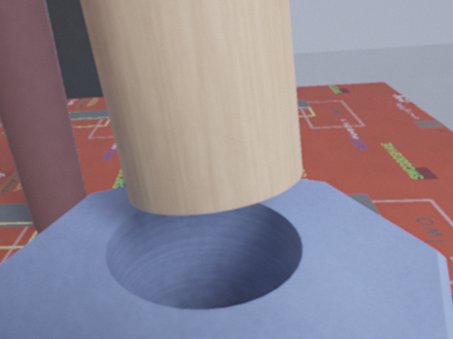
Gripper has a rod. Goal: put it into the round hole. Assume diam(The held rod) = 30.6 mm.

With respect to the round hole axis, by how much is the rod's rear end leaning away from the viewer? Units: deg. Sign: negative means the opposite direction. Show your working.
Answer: If it were straight, the rod would be seen about 64° from end-on
It's seen about 72° from end-on
Its rear end leans 72 - 64 = 8° away from the viewer, so its tip points toward the viewer
So: 8

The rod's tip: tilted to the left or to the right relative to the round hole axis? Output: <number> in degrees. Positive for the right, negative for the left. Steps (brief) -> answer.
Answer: Tip at (212, 179)
20 mm back along its center line: (193, 62)
If it were straight, that would be at (208, 63)
The difference has a component of 14.8 px to the left
At about 6.38 px/mm, that's 14.8 / 6.38 = 2.3 mm
Its rear end leans asin(2.3 / 20) = 7° that way, so its tip points to the right
So: 7

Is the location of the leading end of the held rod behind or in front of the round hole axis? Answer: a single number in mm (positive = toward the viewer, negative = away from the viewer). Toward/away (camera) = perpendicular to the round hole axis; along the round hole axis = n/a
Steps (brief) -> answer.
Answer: Tip at (212, 179), round hole at (202, 240)
Gap along the axis ≈ 6.9 mm
Pushed straight in, it lands at (214, 212)
Its miss has a component of 27.2 px away from the viewer
Scale that way ≈ 3.04 px/mm
Offset = 27.2 / 3.04 = 8.9 mm
So: -8.9
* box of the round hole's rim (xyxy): [105, 194, 302, 309]
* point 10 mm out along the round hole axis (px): (199, 188)
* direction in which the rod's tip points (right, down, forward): [0.19, 0.92, 0.35]
